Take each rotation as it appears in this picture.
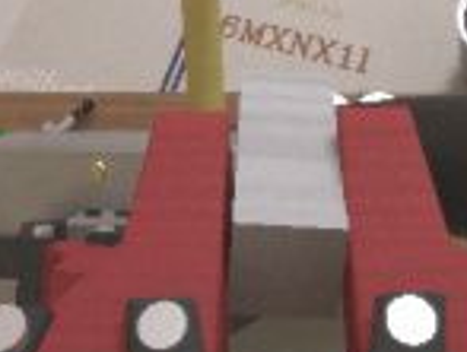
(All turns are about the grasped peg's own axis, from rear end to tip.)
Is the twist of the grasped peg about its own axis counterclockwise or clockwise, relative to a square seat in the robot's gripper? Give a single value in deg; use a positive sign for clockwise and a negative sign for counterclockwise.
6
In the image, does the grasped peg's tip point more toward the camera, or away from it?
Away
